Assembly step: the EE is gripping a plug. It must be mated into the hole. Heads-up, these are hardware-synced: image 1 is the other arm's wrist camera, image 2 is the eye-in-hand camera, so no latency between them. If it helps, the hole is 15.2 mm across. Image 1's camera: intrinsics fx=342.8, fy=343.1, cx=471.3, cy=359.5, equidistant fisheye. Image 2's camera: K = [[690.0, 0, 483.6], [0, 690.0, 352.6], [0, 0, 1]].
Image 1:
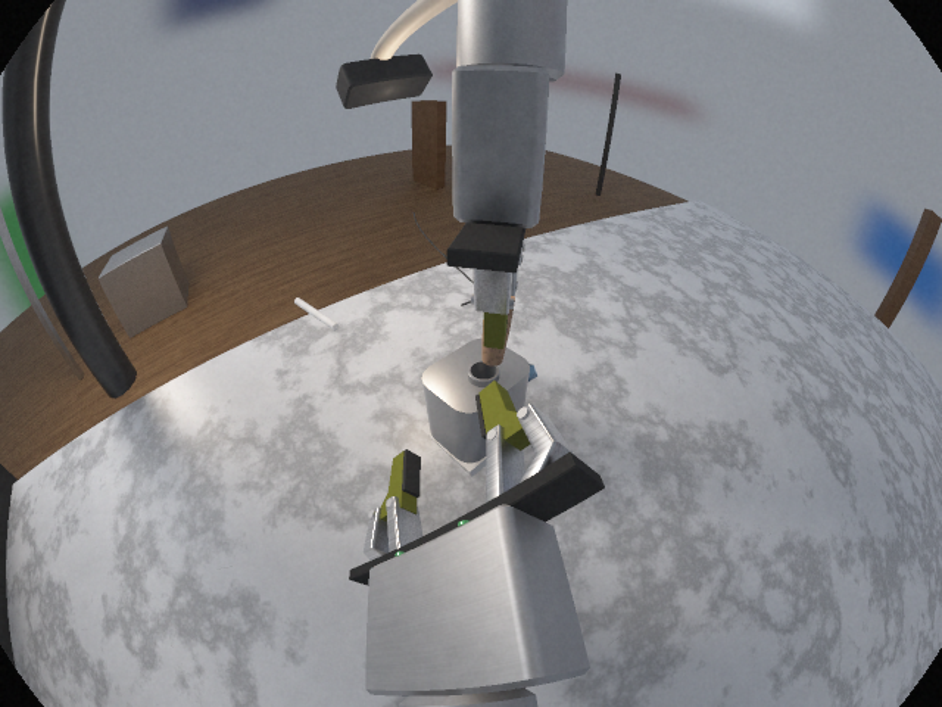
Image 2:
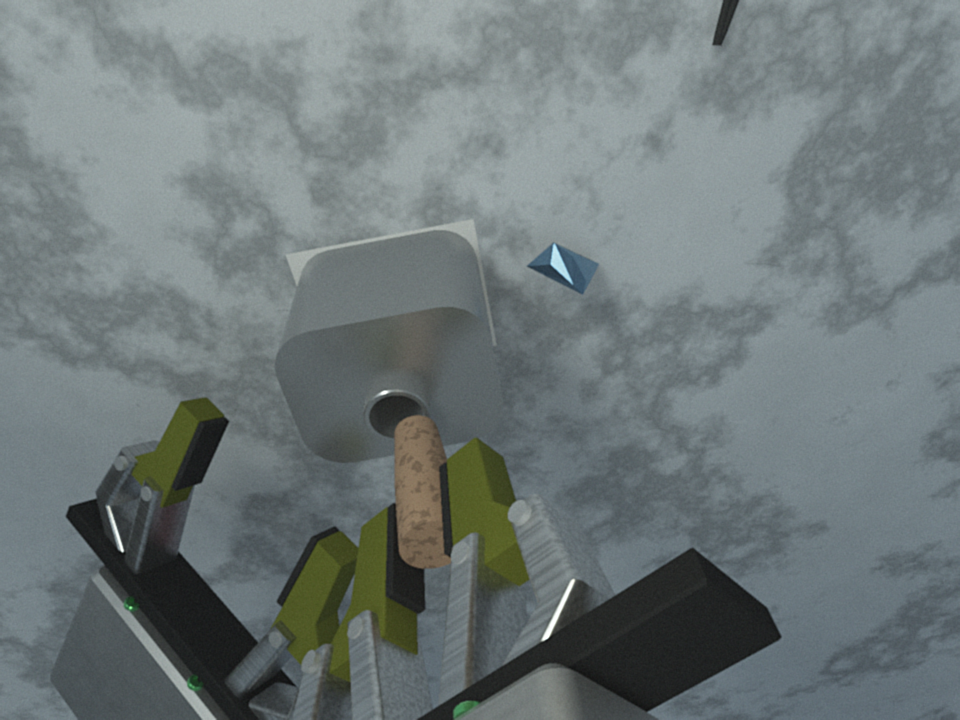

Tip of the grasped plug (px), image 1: (492, 359)
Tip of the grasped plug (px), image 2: (416, 432)
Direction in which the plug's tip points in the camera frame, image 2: [-0.18, -0.54, 0.82]
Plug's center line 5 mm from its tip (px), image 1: (493, 352)

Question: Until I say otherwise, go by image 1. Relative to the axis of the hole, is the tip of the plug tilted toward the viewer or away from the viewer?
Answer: Toward

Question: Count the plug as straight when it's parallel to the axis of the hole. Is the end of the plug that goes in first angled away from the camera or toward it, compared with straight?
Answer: toward
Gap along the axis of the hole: 6.0 mm

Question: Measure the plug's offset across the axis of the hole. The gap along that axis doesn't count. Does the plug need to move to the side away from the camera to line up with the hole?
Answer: No
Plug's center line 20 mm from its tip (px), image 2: (424, 483)
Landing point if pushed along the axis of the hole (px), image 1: (491, 367)
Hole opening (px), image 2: (396, 417)
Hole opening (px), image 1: (483, 370)
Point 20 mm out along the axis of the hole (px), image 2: (395, 466)
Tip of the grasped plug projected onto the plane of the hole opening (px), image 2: (416, 418)
